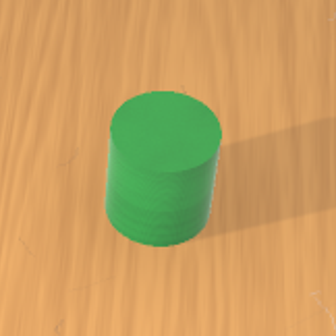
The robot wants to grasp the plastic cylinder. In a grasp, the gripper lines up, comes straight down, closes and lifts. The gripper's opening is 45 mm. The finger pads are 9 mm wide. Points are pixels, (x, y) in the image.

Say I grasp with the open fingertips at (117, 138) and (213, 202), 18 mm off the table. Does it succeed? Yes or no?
Yes
